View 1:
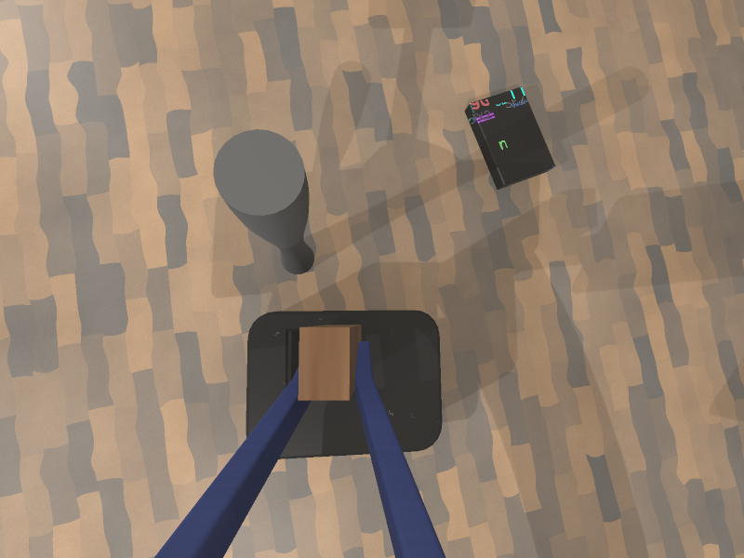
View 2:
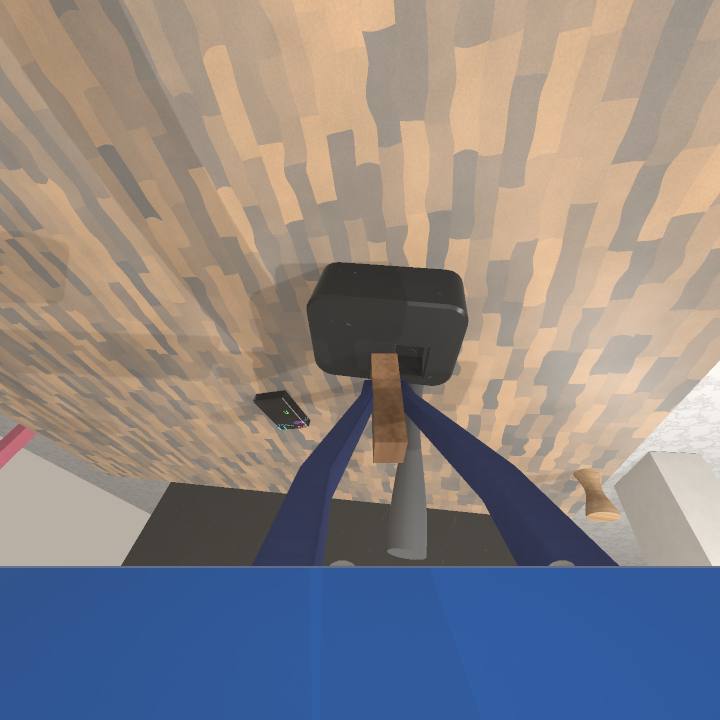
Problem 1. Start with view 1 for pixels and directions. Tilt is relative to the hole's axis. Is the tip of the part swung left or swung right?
It's swung right.
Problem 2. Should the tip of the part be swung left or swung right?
It should be swung left.
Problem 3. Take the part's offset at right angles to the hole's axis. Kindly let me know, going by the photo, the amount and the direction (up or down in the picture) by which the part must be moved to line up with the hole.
Down, 4 mm
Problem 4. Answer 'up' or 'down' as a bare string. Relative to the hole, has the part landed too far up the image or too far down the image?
up
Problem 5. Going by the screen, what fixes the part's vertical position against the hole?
Bring it lower
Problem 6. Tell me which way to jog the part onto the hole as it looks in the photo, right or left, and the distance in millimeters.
Left, 16 millimeters
